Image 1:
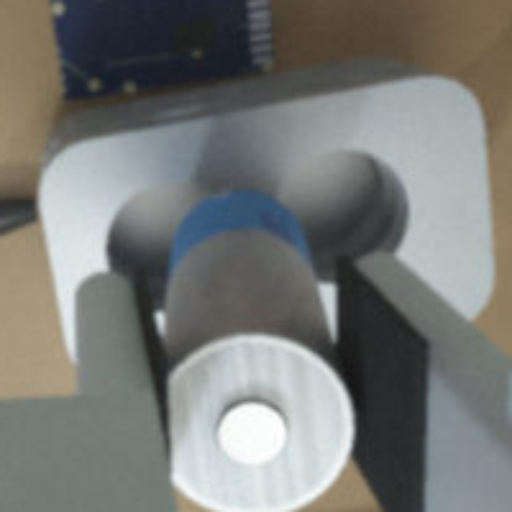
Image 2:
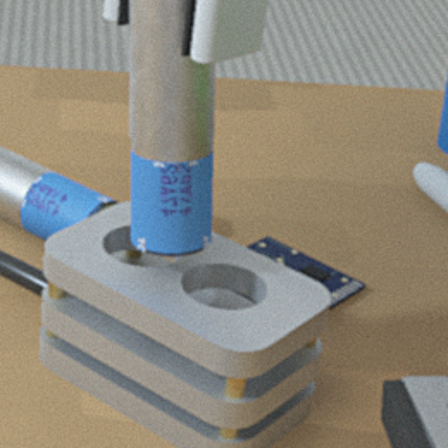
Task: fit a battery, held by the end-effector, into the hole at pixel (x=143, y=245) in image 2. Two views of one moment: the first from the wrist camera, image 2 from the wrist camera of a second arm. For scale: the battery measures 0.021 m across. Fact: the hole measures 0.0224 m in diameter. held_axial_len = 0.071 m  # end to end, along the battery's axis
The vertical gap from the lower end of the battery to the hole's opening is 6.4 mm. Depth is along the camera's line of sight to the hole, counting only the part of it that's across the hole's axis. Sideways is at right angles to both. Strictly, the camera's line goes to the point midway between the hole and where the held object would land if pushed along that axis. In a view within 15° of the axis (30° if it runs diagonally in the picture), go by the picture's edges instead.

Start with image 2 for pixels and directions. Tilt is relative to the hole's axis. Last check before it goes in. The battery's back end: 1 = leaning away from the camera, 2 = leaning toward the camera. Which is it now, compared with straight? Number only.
1

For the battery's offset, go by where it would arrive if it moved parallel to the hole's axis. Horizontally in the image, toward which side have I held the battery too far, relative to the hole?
The right.

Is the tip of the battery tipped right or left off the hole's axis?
right

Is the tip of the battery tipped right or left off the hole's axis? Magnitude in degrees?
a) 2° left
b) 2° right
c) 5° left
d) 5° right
d

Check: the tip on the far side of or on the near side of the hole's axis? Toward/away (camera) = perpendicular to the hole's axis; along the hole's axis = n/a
near side

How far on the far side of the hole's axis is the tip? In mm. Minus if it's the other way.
-6.7
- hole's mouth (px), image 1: x=173, y=248
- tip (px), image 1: x=238, y=254
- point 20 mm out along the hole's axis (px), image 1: x=184, y=281
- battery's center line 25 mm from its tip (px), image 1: x=242, y=301
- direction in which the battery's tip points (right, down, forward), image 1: [0.15, -0.34, 0.93]
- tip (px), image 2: x=171, y=239
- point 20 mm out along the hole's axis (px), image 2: x=150, y=179
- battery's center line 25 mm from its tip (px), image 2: x=172, y=150
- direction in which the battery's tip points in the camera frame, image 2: [0.00, 0.91, 0.42]
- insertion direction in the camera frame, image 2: [-0.08, 0.87, 0.49]
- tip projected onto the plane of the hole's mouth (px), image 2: x=169, y=260
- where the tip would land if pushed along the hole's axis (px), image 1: x=233, y=244

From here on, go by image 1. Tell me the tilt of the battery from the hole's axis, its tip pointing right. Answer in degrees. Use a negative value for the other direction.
6

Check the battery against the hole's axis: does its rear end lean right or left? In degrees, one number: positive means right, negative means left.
-6
